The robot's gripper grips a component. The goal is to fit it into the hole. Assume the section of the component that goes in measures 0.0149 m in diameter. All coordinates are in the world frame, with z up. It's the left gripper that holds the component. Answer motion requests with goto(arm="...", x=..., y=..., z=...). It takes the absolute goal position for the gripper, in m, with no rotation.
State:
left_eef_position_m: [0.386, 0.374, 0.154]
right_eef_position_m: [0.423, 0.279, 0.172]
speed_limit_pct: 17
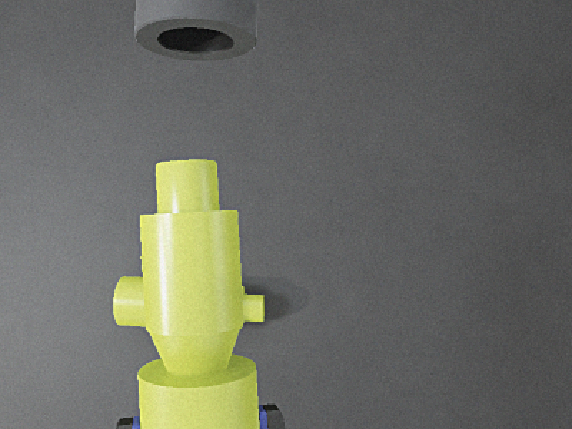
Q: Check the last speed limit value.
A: 17%
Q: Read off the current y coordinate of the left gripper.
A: 0.374 m
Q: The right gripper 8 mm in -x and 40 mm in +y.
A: goto(arm="right", x=0.415, y=0.319, z=0.172)
